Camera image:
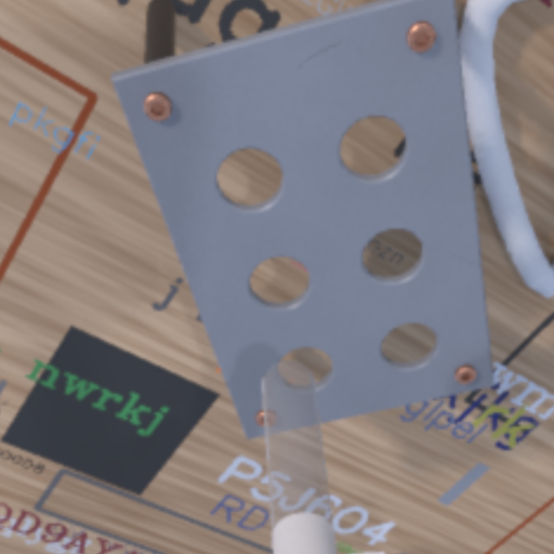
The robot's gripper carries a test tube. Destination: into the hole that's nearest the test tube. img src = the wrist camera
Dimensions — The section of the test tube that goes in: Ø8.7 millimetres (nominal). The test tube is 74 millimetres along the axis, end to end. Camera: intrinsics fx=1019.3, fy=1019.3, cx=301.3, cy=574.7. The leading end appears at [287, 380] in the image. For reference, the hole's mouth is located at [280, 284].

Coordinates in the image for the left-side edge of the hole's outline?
[250, 287]
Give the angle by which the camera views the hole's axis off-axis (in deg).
35
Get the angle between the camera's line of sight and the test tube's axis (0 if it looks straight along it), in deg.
36
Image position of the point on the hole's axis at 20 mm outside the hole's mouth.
[287, 356]
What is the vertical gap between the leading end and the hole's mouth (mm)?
25.2
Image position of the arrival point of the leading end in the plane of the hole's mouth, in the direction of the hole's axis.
[279, 288]
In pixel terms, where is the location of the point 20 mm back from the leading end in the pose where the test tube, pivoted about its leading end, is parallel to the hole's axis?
[295, 467]
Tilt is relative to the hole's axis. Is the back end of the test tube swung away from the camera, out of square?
No
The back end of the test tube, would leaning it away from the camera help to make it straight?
Yes
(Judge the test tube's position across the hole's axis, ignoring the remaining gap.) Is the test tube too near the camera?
No
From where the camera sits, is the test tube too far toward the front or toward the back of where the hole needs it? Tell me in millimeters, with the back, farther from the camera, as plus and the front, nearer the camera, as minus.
+0.8 mm
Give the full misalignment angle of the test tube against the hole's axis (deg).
5
